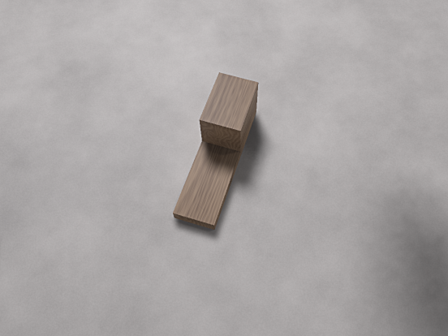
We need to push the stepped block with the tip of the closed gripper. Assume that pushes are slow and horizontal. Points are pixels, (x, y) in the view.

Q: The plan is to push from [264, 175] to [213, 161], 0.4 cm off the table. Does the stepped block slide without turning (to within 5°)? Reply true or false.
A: false
